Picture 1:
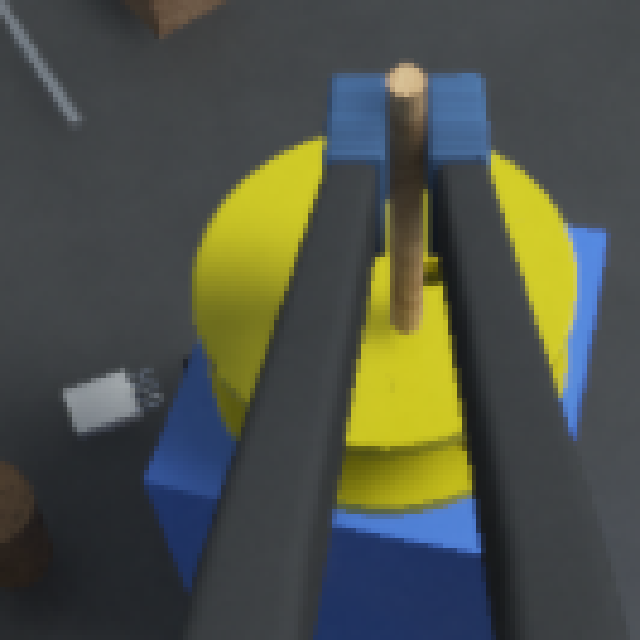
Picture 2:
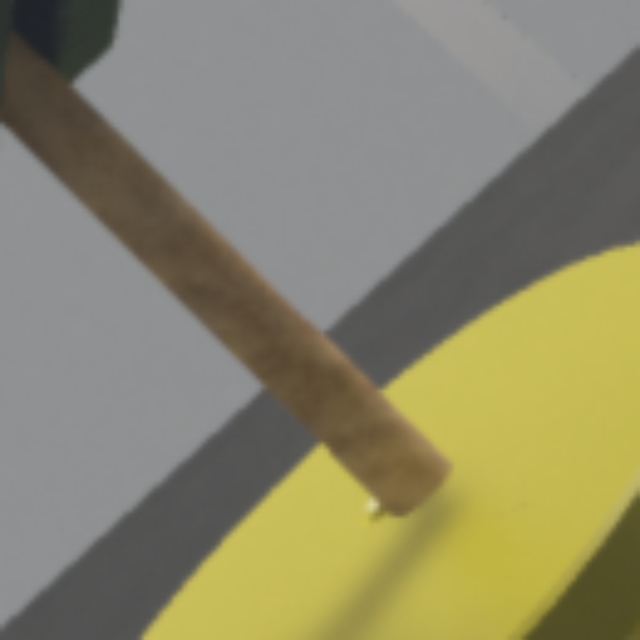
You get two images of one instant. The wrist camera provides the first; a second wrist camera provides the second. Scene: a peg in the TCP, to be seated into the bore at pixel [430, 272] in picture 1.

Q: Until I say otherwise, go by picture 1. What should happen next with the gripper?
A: Shift the peg 4 mm right and 10 mm away from the camera. Then guide it straight in.
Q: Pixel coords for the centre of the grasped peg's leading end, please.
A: (406, 320)
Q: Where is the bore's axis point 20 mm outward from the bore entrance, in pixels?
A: (429, 201)
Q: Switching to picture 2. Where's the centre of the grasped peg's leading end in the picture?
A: (422, 489)
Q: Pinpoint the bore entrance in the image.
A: (393, 492)
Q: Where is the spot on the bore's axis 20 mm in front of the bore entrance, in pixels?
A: (182, 288)
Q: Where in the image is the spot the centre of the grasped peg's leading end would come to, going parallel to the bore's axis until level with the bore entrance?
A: (441, 508)
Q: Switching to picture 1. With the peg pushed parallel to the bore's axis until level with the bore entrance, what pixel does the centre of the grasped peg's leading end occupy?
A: (406, 325)
